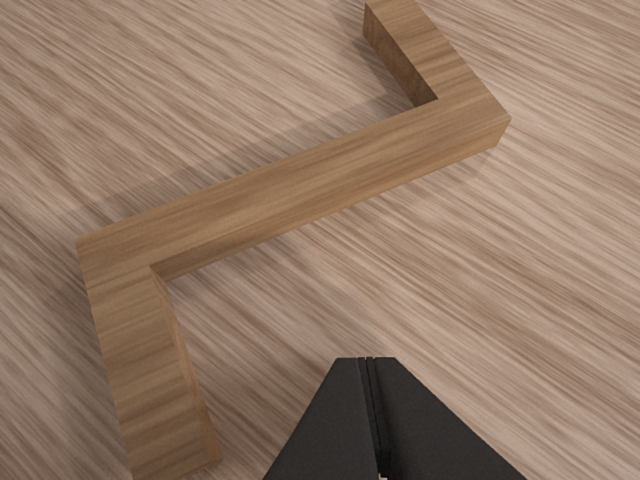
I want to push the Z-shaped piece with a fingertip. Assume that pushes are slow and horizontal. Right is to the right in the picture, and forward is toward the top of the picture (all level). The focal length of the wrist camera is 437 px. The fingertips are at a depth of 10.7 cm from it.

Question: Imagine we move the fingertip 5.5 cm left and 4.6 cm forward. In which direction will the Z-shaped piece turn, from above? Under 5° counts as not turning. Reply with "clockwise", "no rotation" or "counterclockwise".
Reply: clockwise
